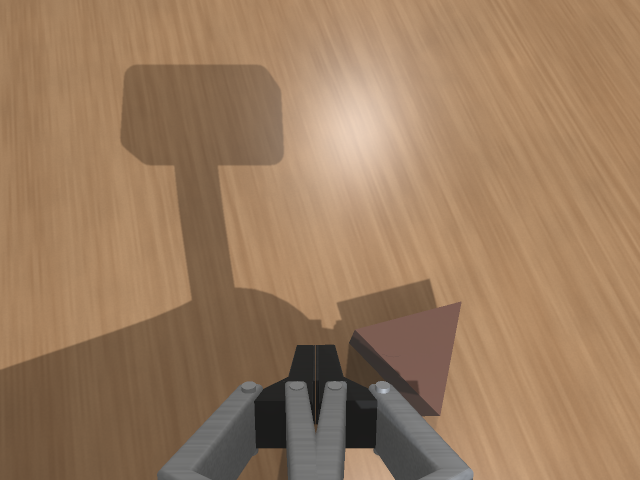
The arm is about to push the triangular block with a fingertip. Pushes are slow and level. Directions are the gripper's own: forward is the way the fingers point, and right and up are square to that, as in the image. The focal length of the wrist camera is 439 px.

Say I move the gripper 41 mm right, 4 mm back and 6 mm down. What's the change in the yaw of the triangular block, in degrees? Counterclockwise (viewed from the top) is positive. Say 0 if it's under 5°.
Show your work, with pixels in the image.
The push goes from (315, 364) to (421, 384).
In the image, it goes mostly right.
The center of mass is at (410, 352).
The push's line passes below the center of mass.
Pushing right, below the center of mass, turns it counterclockwise.
Answer: 19
